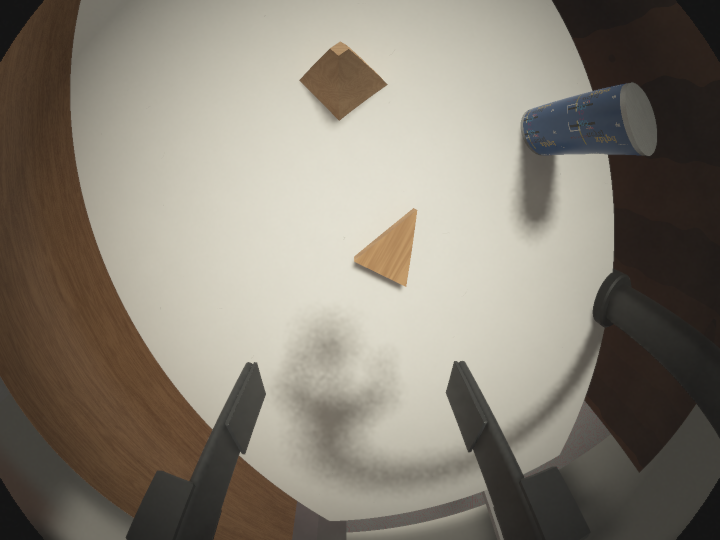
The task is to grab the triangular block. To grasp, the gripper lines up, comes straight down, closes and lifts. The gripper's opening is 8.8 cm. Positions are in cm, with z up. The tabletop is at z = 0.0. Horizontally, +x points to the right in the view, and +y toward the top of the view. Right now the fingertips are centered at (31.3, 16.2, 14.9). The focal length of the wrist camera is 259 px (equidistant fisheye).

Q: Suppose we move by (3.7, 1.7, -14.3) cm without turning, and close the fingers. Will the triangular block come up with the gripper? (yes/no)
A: yes
